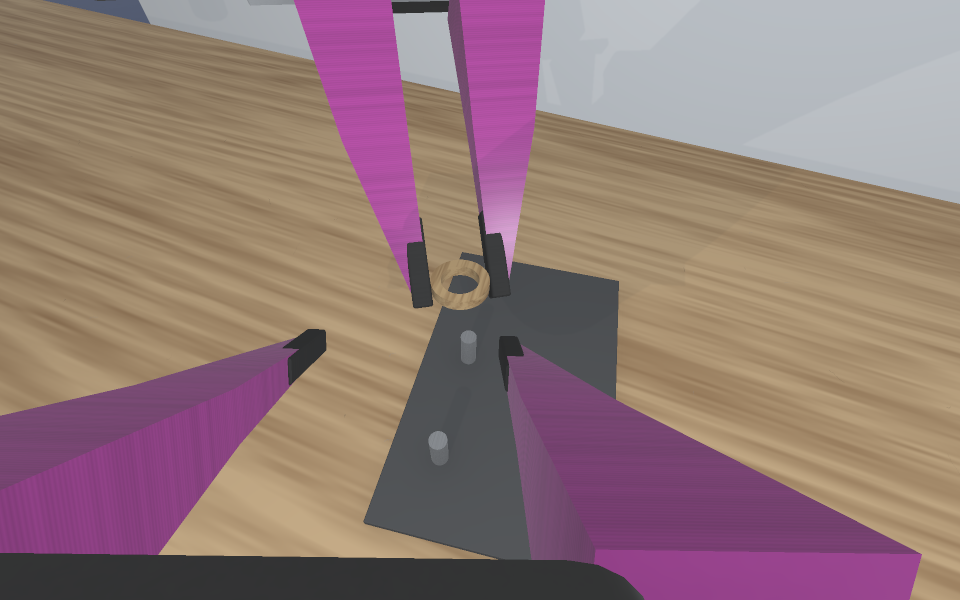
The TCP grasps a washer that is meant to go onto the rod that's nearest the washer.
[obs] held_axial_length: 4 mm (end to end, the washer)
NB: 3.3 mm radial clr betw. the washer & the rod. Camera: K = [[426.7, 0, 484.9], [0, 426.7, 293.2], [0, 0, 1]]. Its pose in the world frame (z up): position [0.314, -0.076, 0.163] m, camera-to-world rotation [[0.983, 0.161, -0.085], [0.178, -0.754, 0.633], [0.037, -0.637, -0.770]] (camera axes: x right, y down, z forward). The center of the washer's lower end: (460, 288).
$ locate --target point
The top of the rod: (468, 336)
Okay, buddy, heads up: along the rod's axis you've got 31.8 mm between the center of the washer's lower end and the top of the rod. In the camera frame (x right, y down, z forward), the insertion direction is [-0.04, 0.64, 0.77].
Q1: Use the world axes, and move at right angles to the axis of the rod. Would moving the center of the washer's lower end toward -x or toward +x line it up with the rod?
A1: +x

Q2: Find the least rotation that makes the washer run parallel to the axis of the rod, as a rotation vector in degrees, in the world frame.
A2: [3, 1, 0]

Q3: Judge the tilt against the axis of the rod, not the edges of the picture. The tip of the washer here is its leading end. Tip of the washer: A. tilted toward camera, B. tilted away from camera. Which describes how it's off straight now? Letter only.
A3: A

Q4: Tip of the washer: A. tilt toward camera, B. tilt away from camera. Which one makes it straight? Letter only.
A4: B

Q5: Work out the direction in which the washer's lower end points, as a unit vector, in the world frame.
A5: [0.01, -0.06, -1.00]

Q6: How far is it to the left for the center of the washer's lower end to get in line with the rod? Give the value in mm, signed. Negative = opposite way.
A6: -3.1

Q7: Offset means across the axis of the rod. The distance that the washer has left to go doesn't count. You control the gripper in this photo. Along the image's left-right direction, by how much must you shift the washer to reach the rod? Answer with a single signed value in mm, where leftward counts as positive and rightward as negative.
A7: -3.1 mm

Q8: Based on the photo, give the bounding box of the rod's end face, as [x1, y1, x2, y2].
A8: [460, 330, 476, 343]

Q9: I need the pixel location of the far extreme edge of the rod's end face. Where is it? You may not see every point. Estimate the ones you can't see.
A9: (468, 330)

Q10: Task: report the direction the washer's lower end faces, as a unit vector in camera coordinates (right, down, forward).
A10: [-0.04, 0.68, 0.73]

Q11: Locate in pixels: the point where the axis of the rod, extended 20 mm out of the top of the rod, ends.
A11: (469, 306)

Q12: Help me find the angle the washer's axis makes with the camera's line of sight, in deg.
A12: 44°

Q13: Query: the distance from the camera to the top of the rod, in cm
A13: 17.2 cm

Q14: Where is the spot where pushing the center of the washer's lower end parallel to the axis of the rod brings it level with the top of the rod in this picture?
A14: (460, 340)

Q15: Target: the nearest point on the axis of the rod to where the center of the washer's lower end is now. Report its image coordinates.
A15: (469, 285)

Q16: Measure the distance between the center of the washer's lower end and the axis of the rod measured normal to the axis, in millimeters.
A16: 3.4 mm
